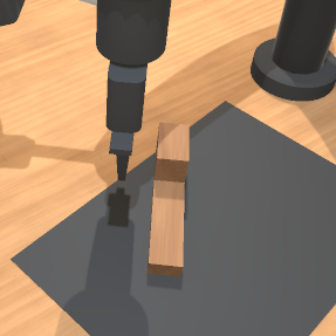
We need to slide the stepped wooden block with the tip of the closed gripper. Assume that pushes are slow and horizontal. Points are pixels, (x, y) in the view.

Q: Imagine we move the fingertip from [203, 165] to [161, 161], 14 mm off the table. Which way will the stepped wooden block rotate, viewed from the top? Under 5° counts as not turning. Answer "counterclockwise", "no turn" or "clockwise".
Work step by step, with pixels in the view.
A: In the view, it goes mostly left.
The center of mass is at [169, 183].
The push's line passes above the center of mass.
Pushing left, above the center of mass, turns it counterclockwise.
Answer: counterclockwise
